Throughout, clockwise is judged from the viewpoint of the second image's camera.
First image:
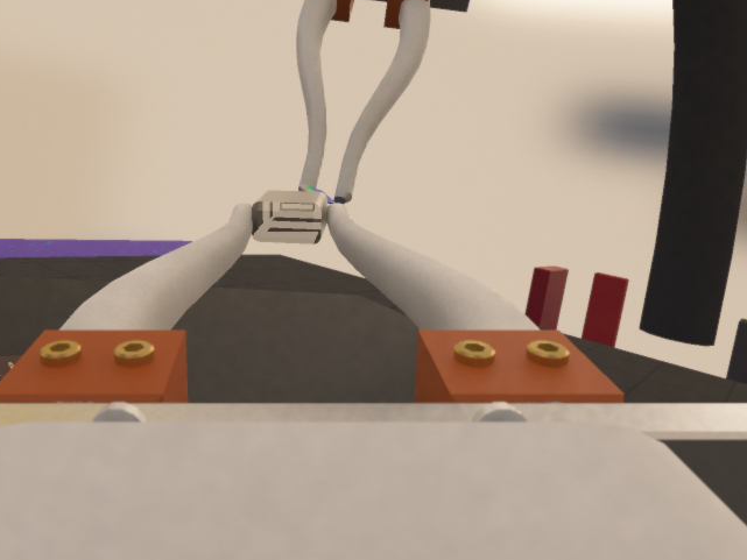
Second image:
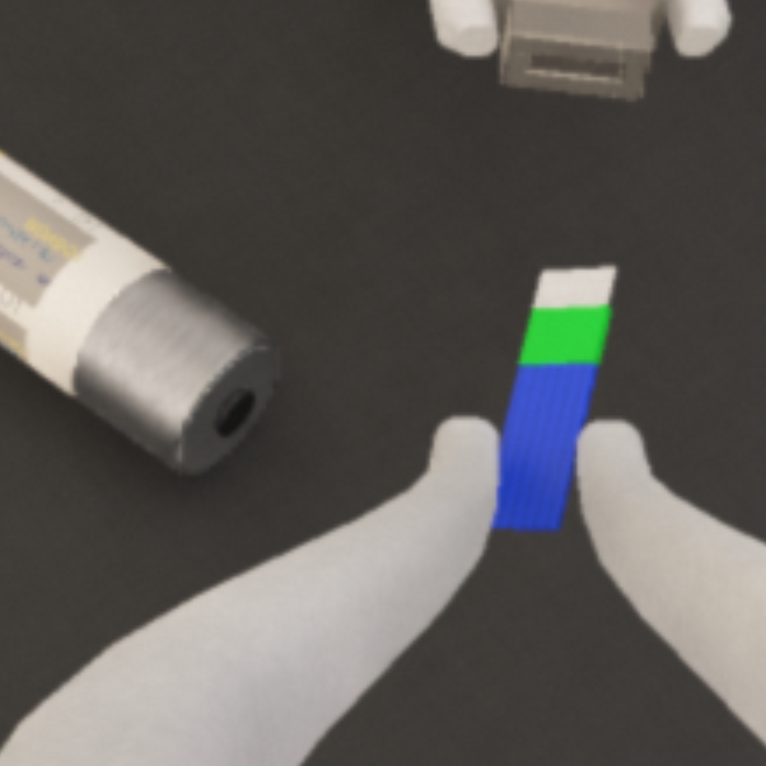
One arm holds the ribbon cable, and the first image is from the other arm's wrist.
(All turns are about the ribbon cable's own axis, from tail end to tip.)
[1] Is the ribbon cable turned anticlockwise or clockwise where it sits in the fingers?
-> Anticlockwise

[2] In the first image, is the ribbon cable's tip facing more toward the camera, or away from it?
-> Toward
